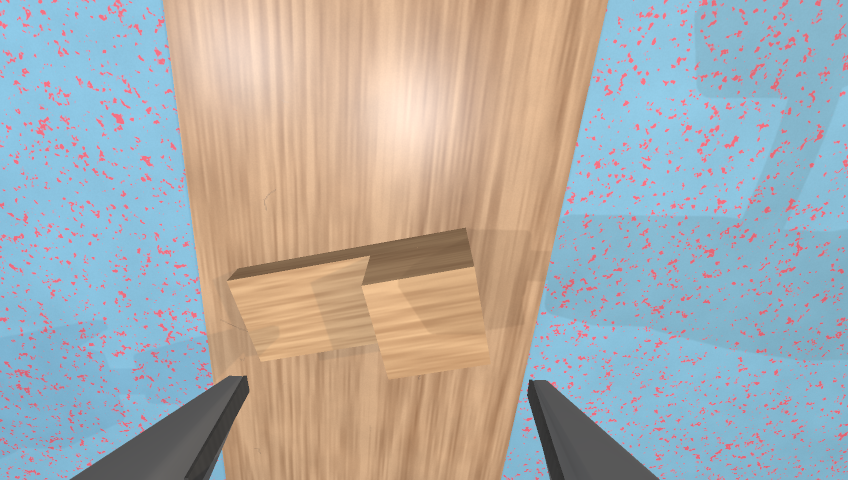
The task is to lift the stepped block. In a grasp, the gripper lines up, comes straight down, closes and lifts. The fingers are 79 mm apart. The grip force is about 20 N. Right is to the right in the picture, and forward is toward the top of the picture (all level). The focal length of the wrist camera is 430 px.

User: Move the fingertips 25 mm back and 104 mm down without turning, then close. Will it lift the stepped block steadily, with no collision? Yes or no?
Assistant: Yes

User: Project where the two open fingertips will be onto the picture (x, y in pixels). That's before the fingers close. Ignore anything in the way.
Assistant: [331, 283] and [480, 285]

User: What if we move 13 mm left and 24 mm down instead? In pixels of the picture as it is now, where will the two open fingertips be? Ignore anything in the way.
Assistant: [237, 333] and [473, 336]

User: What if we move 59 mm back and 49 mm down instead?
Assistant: [312, 412] and [491, 415]

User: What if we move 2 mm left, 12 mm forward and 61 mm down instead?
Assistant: [297, 254] and [493, 257]

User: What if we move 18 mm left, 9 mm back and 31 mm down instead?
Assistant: [234, 340] and [455, 343]
